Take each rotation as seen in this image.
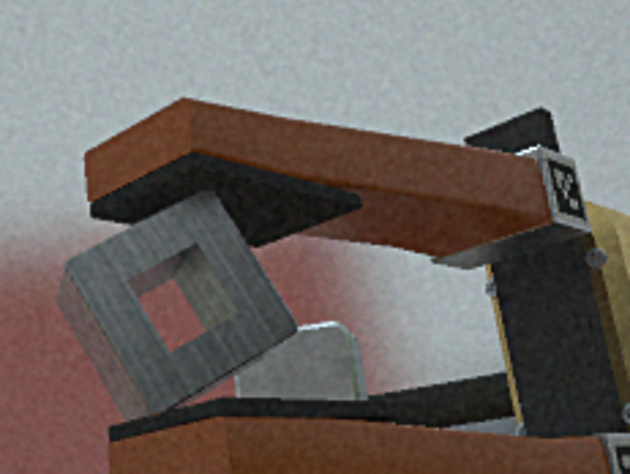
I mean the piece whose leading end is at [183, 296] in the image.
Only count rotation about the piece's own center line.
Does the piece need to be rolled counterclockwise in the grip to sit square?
no
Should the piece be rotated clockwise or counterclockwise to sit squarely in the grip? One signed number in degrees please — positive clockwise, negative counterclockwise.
+25.7
